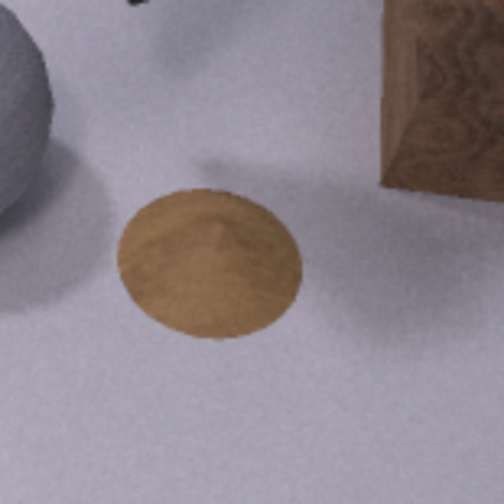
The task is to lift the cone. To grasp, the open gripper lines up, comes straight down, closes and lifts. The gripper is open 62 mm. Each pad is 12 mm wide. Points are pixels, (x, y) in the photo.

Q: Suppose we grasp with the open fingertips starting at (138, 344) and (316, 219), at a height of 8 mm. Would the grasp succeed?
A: No.
